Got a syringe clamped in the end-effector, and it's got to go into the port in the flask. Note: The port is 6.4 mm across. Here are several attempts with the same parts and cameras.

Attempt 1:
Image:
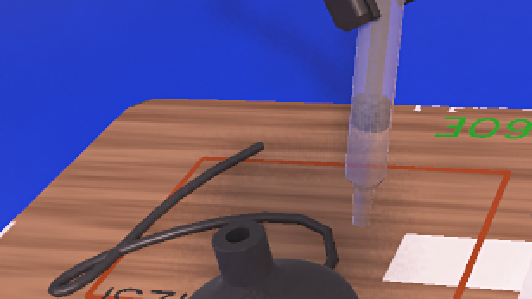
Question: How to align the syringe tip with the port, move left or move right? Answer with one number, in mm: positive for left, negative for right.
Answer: 29
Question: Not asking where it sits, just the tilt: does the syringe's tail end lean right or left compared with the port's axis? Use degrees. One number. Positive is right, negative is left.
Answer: 15
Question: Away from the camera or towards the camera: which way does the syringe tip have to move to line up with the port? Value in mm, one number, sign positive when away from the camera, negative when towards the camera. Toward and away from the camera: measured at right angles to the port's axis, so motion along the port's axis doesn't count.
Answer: 12
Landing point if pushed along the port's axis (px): (362, 232)
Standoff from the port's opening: 3 mm

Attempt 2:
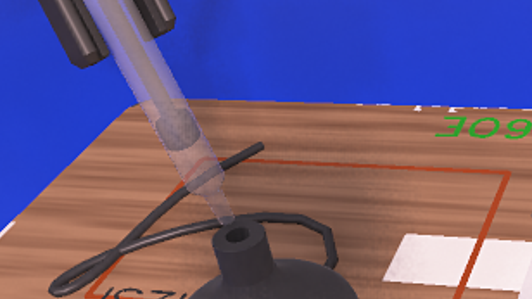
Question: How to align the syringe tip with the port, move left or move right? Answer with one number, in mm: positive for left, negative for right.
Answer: -1
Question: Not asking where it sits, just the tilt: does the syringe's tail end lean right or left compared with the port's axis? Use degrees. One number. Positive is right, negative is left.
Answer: -10
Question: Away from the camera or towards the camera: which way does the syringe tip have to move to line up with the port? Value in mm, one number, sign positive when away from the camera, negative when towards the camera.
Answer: -6
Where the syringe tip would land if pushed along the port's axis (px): (228, 224)
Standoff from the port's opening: 2 mm

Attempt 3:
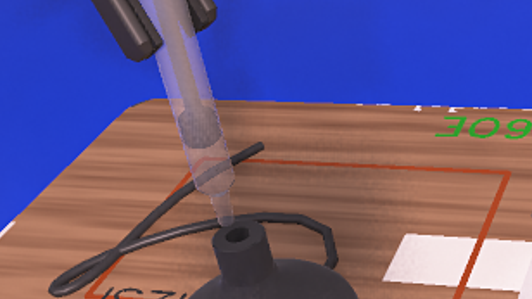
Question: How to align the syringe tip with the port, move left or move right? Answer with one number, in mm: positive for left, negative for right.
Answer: -2
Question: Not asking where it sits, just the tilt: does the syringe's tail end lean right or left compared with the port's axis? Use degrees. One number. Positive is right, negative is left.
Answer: 0
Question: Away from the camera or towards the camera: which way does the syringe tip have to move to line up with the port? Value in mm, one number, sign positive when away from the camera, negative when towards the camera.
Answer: -4
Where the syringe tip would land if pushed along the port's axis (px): (229, 228)
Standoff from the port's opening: 2 mm

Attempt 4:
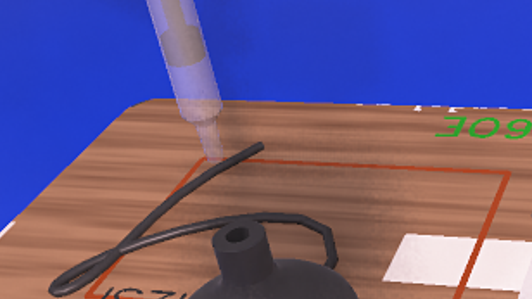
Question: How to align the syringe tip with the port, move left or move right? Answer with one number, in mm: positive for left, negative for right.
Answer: 0
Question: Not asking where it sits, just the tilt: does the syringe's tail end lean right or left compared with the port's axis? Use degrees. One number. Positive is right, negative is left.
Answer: 0
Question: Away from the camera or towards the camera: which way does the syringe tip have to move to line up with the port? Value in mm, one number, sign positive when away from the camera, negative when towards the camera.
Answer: 0
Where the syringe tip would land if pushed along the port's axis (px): (238, 234)
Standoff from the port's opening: 22 mm
